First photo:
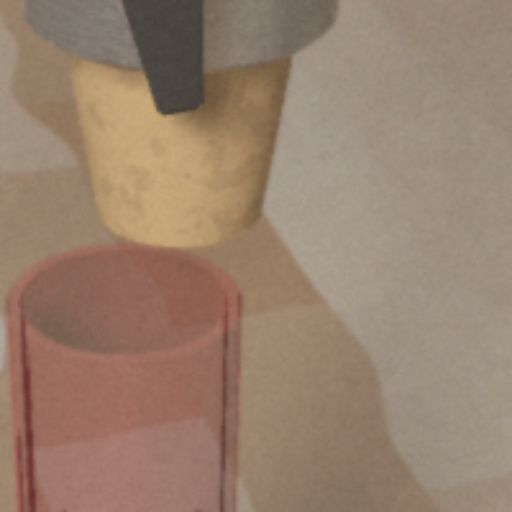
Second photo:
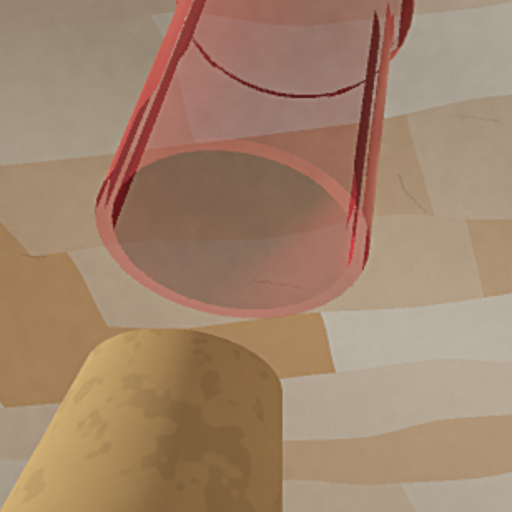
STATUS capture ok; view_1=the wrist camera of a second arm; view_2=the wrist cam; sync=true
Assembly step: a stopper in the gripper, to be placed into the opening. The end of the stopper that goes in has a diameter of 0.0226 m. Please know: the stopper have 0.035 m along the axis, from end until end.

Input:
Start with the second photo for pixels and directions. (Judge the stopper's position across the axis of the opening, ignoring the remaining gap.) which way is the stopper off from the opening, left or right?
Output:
left
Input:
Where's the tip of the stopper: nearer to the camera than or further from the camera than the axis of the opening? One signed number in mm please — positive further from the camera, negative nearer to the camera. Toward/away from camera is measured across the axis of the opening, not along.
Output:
6.3
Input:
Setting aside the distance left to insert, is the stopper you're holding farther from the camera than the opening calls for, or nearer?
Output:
Farther
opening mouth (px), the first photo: [124, 299]
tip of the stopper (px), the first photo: [179, 207]
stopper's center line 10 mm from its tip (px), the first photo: [179, 121]
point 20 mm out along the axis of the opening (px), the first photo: [122, 135]
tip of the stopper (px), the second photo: [184, 386]
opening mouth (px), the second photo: [234, 236]
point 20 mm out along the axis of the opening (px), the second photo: [185, 427]
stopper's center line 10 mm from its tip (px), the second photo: [156, 494]
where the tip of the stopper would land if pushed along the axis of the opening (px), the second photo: [214, 274]
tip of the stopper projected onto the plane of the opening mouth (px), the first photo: [178, 310]
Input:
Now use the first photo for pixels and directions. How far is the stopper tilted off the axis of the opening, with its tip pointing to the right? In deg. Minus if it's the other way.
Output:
0
